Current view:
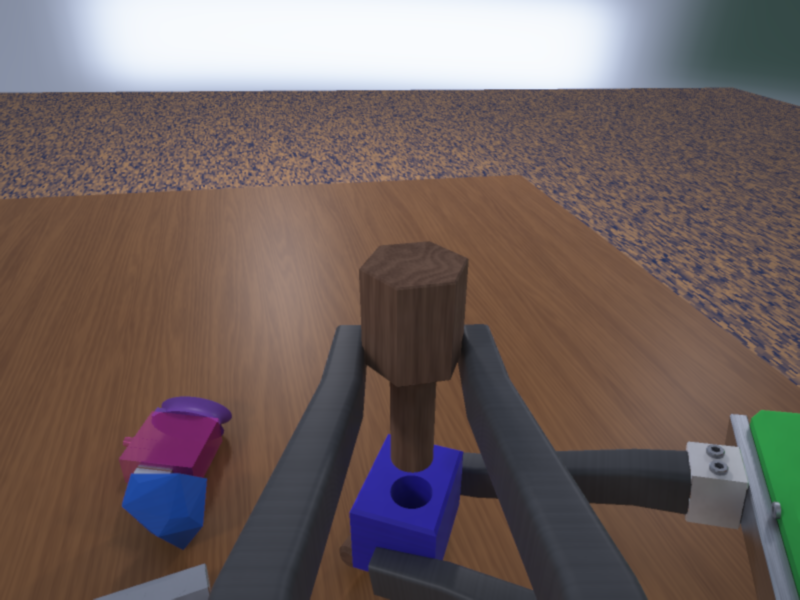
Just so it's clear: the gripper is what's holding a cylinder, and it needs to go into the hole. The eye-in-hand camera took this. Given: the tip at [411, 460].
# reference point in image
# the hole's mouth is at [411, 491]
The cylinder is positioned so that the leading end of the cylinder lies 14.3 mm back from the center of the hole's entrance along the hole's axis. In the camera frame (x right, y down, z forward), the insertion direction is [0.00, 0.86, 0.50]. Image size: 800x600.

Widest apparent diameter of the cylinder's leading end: 30 px
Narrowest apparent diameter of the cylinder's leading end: 22 px
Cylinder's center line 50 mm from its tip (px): [413, 331]
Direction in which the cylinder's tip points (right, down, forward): [0.00, 0.86, 0.50]
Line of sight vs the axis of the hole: 41°
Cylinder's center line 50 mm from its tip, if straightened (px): [413, 331]
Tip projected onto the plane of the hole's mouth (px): [411, 491]

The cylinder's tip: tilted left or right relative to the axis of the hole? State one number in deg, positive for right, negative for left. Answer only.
0
